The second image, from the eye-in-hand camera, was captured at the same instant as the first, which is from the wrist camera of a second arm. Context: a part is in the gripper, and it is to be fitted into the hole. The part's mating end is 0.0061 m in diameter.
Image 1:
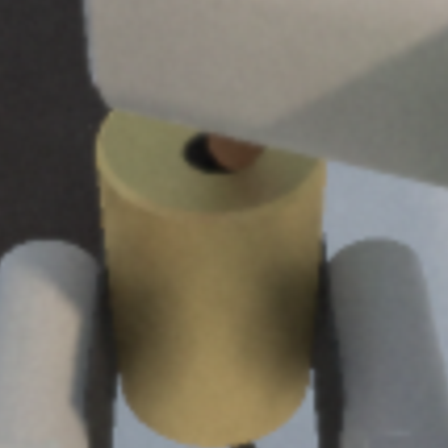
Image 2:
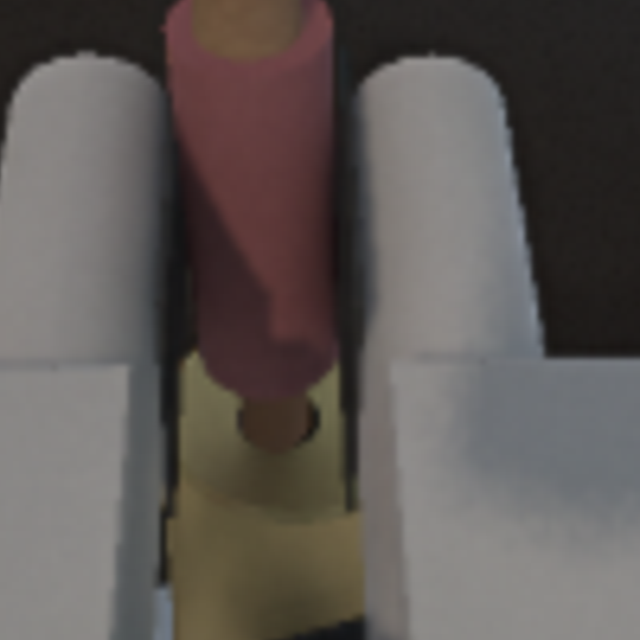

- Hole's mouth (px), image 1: (218, 151)
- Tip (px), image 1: (237, 156)
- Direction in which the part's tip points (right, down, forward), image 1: [-0.08, 0.66, 0.75]
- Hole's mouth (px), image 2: (278, 418)
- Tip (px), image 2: (276, 435)
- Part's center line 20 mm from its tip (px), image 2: (265, 279)
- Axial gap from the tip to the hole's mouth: 0.2 mm
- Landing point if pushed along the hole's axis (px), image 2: (276, 437)
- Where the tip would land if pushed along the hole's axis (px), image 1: (237, 157)

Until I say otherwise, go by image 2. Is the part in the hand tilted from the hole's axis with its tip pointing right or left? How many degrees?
2° right

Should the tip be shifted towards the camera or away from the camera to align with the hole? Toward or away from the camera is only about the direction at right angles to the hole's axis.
Away

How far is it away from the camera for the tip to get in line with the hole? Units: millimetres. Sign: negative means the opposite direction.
2.2

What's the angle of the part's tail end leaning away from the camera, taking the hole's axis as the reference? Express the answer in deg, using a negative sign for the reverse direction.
-1

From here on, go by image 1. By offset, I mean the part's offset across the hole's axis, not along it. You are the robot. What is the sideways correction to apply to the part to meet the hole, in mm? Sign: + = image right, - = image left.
-2.0 mm

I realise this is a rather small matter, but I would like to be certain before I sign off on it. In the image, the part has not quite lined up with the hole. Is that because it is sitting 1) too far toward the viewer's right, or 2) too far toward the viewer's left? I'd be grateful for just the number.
1
